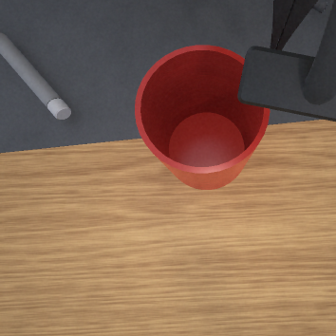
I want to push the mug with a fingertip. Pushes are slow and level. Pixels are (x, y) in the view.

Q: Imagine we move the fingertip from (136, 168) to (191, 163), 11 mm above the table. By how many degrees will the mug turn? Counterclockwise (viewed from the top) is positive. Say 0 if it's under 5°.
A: 26
